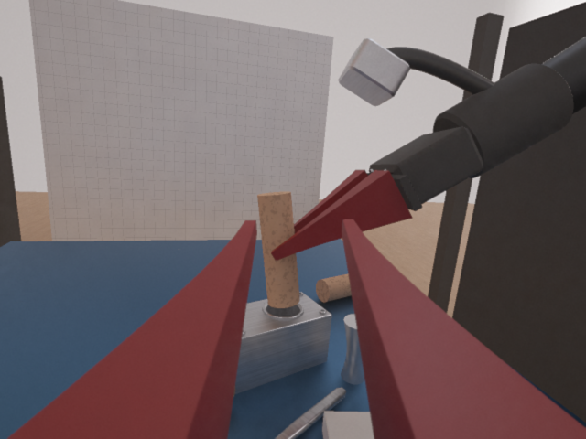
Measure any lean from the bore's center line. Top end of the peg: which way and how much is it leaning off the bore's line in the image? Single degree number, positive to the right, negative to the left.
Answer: -9°

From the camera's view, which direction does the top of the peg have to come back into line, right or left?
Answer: Right

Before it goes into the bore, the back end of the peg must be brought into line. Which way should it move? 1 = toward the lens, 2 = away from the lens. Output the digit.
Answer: 1

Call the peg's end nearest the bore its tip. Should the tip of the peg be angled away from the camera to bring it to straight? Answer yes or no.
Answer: yes

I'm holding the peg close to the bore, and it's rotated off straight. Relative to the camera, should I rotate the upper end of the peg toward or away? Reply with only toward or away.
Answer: toward
